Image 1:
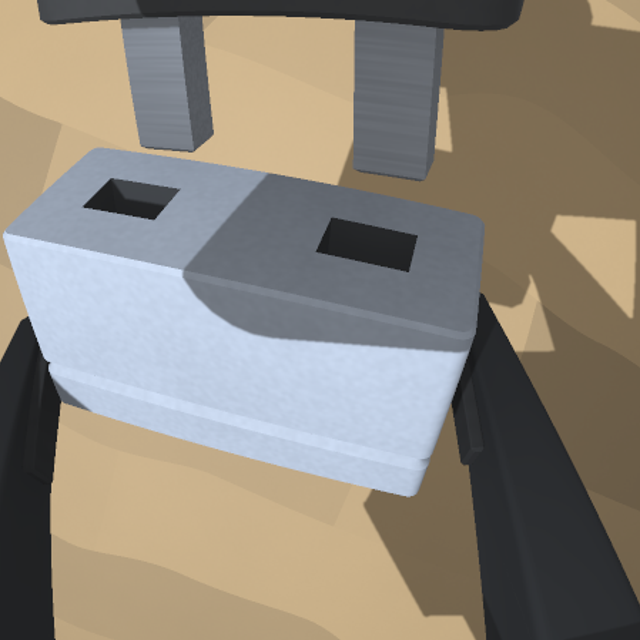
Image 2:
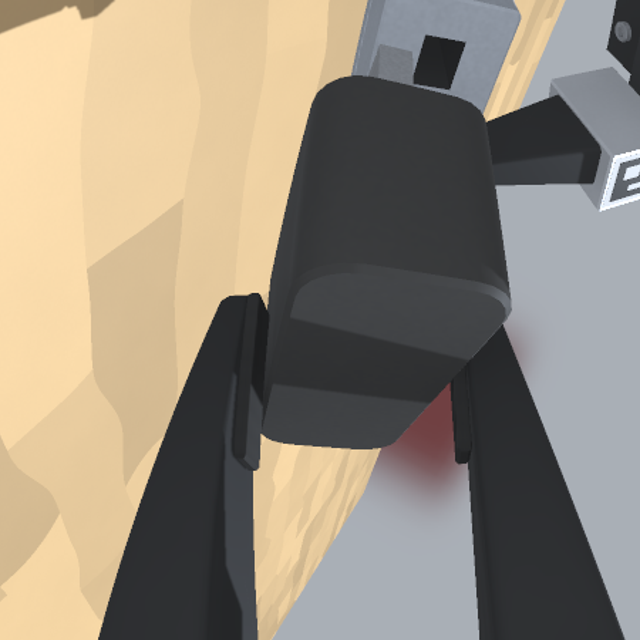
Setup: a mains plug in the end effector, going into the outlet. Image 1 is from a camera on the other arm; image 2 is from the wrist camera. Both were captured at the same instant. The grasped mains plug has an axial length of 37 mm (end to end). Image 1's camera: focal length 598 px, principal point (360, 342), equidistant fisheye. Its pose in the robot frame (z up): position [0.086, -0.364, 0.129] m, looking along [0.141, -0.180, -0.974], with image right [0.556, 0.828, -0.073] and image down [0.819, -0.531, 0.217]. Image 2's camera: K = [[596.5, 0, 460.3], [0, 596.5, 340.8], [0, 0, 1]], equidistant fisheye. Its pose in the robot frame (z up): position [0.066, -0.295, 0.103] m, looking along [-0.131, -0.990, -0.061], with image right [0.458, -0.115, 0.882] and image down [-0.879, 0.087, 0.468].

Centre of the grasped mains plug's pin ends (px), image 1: (278, 154)
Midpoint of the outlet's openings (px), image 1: (242, 217)
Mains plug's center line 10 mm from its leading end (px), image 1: (272, 51)
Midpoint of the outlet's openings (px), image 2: (417, 128)
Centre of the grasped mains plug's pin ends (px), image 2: (364, 128)
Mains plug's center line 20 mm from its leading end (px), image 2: (359, 247)
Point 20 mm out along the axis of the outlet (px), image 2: (430, 230)
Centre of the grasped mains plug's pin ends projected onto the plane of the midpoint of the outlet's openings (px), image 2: (364, 118)
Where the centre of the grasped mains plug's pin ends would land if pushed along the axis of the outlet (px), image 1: (277, 176)

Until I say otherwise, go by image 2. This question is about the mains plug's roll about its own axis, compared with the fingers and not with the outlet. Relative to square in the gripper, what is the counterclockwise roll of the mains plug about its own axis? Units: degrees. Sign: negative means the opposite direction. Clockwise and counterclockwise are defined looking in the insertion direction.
-19.3

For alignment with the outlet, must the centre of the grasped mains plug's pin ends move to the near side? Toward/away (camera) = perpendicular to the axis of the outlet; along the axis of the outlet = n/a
No

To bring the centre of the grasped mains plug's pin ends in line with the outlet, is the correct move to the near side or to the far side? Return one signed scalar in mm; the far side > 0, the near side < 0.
2.6

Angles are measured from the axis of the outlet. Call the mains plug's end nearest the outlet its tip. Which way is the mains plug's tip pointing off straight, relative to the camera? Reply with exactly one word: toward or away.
toward

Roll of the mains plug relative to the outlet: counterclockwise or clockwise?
Clockwise

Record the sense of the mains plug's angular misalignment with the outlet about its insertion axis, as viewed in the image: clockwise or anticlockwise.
clockwise

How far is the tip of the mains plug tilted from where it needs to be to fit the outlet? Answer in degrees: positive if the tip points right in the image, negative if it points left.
+2.9°

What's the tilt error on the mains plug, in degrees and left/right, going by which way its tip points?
2.9° right
